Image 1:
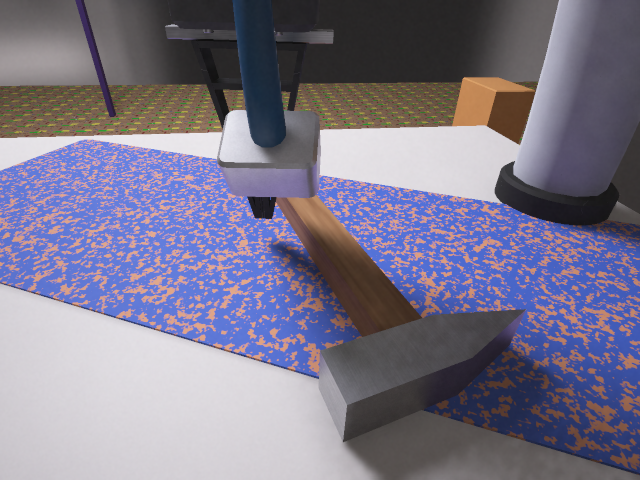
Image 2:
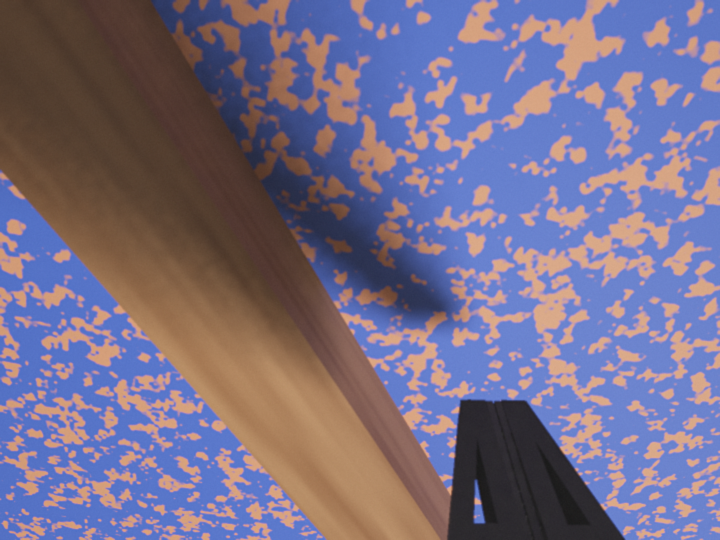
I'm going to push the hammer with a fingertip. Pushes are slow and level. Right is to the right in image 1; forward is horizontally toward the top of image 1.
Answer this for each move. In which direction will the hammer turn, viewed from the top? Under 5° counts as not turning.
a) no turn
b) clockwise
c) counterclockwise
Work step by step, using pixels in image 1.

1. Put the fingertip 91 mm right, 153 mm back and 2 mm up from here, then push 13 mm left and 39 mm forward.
Center of mass: (392, 333)
Path: (468, 439) to (408, 348)
The line of the push goes through the center of mass.
That leaves almost no lever to turn it.
Answer: a
